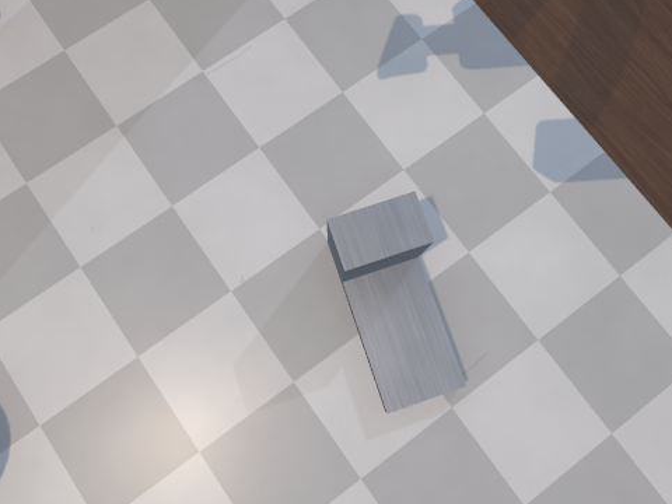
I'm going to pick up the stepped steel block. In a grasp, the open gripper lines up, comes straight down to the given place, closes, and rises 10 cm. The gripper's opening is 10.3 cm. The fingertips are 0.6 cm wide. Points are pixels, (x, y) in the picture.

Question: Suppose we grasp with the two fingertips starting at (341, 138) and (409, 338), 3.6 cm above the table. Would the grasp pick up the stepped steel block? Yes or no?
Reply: Yes
